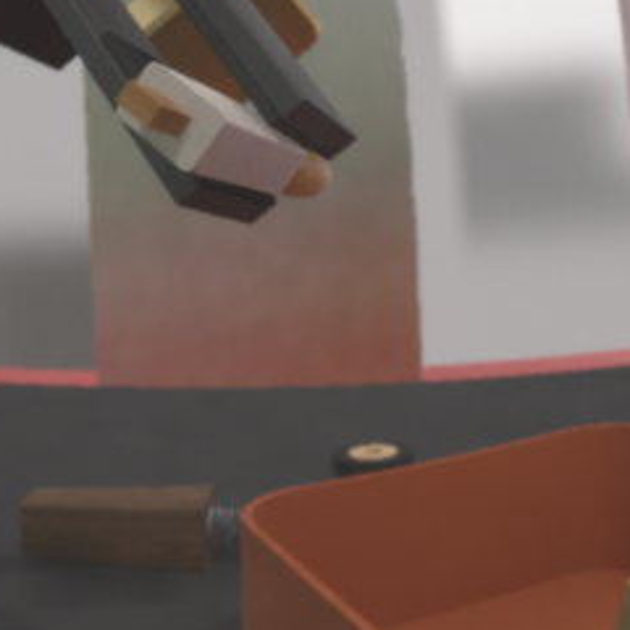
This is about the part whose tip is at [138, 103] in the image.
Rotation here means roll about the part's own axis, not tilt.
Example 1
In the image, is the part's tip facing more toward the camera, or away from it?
Toward
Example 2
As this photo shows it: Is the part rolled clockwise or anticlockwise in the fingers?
Anticlockwise
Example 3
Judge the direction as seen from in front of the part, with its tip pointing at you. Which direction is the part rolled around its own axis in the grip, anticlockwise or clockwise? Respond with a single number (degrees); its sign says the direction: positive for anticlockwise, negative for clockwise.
15
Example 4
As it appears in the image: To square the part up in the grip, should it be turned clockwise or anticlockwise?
Clockwise
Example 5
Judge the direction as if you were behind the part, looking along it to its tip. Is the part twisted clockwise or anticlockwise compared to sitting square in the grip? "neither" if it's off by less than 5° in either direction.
Clockwise
